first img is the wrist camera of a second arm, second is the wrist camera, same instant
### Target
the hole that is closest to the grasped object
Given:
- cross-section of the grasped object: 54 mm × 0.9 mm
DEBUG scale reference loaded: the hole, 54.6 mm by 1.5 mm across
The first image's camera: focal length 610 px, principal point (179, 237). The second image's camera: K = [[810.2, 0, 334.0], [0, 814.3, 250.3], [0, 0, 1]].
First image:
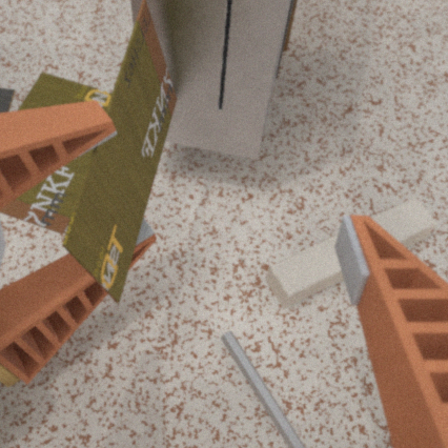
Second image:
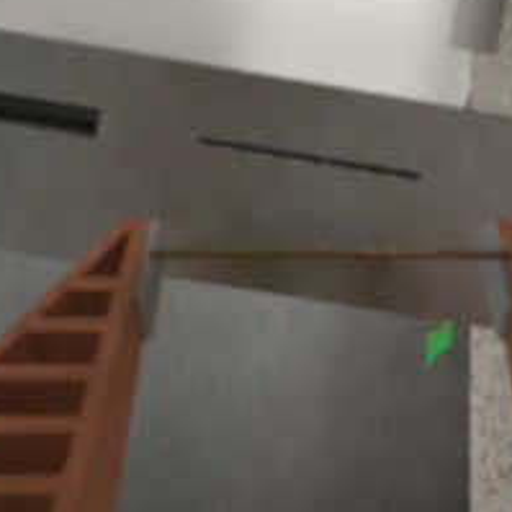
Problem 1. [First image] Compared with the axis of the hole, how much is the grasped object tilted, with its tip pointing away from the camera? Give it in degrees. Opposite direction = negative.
-7

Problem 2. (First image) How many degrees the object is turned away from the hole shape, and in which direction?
9° counterclockwise

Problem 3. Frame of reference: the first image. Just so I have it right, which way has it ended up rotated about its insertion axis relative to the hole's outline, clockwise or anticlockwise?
Anticlockwise
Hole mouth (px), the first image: (224, 60)
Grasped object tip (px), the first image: (162, 54)
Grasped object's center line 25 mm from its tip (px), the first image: (144, 112)
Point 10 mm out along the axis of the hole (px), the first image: (218, 81)
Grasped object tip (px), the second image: (292, 249)
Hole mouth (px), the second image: (310, 158)
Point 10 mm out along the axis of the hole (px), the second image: (311, 153)
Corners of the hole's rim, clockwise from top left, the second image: (202, 137), (419, 173), (418, 179), (201, 143)
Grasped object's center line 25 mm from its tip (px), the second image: (304, 250)
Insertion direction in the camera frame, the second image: [-0.04, 0.01, 1.00]
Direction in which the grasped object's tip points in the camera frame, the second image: [-0.15, -0.01, 0.99]
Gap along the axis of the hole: 3.3 mm
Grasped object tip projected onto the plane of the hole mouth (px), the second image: (292, 249)
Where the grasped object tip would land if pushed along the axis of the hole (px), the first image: (164, 47)

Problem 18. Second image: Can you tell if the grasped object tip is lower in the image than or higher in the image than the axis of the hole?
Lower

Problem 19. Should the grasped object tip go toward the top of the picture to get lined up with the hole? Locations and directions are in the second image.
Yes
